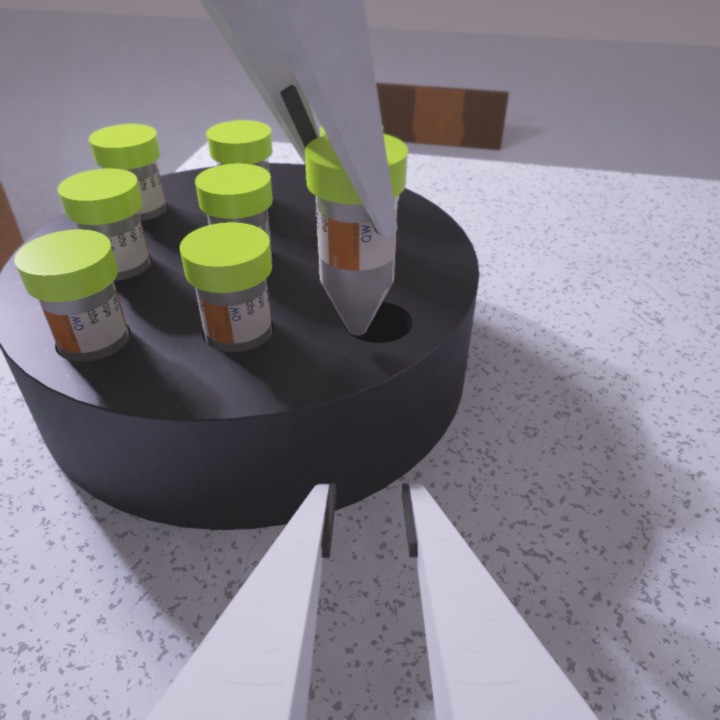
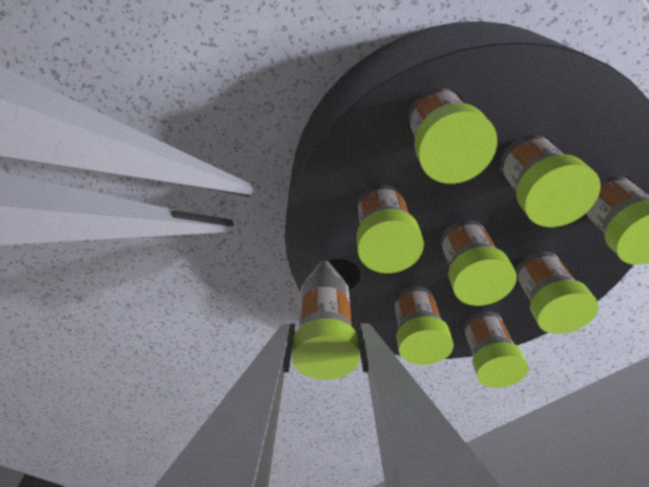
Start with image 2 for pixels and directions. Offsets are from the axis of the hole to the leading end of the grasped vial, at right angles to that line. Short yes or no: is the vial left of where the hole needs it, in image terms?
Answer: Yes
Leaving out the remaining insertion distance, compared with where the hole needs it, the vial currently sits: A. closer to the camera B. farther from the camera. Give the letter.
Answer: A
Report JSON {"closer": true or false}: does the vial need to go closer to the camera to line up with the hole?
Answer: {"closer": false}
